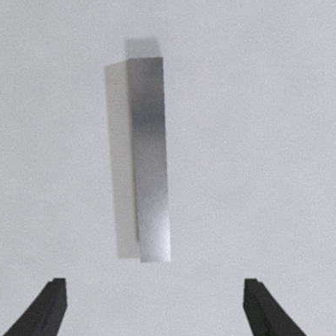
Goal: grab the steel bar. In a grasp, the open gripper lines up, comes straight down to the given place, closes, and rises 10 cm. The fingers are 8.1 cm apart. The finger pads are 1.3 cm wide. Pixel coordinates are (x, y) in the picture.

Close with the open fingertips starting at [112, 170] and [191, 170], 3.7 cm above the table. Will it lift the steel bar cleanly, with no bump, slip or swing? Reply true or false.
false
